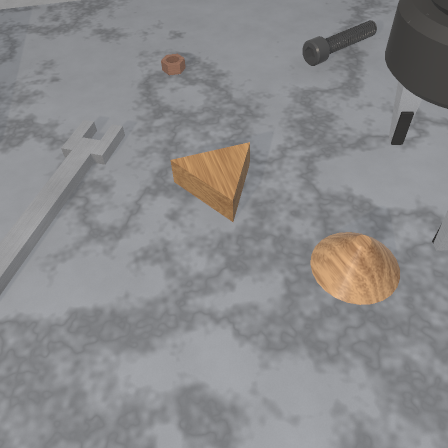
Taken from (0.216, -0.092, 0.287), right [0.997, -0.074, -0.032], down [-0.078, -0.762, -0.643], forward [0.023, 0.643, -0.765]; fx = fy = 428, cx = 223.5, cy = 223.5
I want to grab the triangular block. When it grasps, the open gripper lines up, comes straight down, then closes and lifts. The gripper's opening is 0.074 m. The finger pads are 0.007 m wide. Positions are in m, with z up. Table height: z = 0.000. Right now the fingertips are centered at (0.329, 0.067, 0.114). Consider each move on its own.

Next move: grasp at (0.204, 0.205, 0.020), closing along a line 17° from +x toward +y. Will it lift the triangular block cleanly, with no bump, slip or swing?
No

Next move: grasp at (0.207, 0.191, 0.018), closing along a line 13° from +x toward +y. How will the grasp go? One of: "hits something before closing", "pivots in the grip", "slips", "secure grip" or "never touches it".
hits something before closing

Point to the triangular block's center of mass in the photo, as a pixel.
(218, 177)
